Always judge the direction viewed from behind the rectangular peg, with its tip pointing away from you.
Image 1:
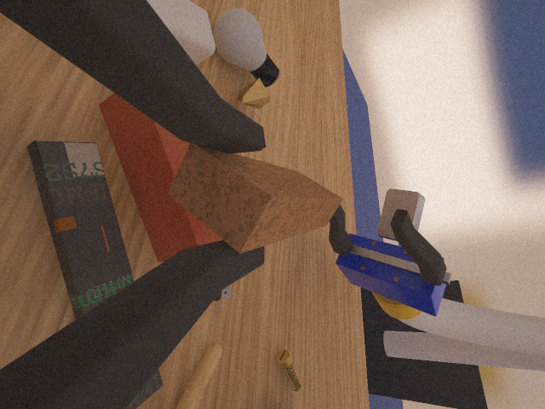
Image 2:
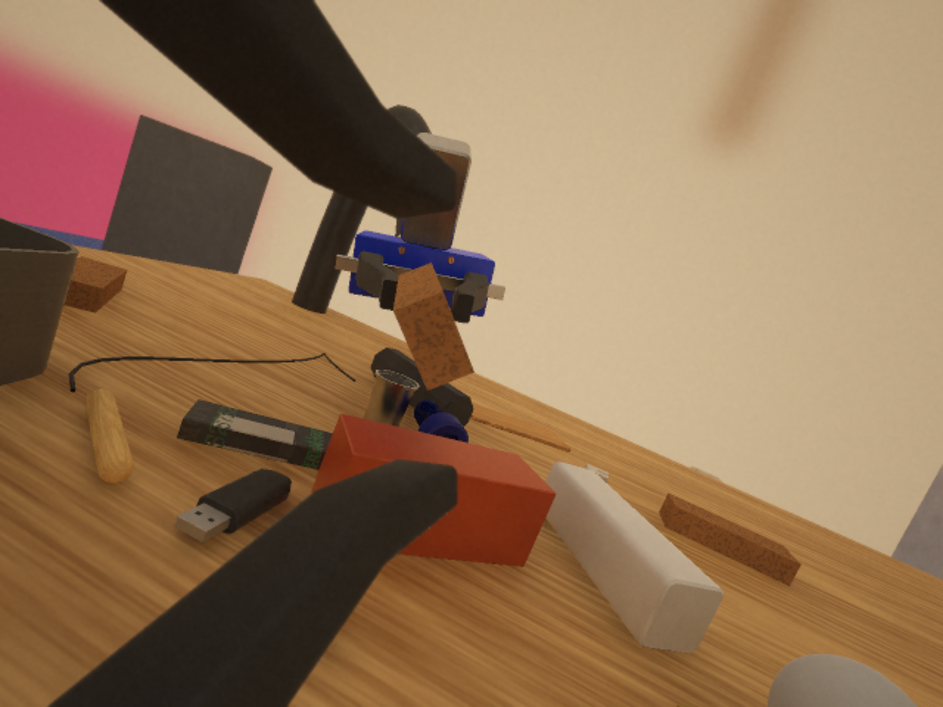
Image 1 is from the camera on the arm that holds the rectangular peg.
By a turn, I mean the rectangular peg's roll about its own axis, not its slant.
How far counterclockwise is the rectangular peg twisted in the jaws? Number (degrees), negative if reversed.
-32
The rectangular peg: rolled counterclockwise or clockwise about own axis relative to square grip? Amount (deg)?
32° clockwise
